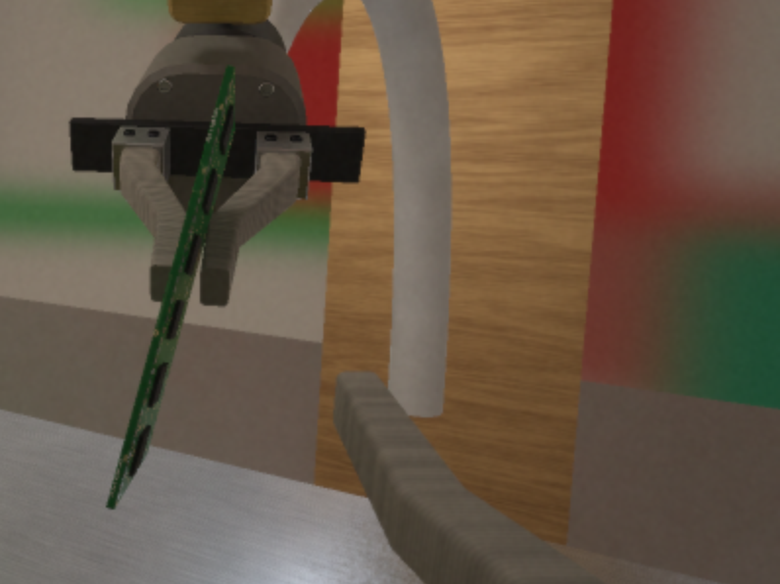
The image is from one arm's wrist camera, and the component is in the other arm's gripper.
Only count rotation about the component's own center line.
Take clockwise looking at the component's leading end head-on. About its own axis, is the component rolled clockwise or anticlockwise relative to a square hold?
clockwise
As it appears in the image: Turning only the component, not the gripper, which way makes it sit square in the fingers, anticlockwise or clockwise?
anticlockwise
